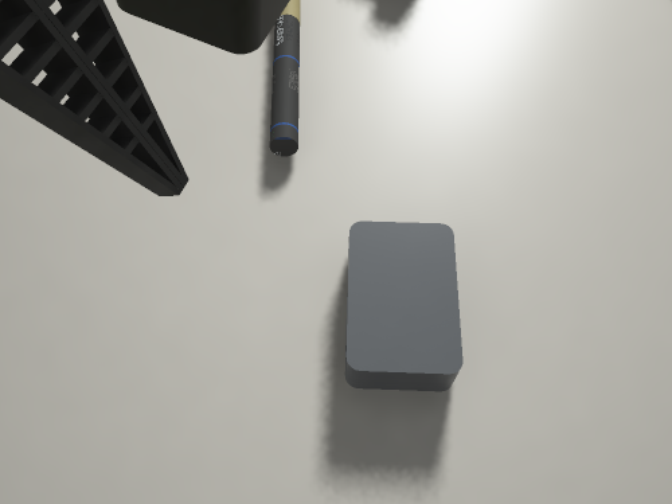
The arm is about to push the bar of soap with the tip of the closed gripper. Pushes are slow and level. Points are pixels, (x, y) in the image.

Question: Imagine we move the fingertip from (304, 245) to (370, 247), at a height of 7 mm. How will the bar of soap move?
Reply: It slides, and turns clockwise by about 15° (seen from above).
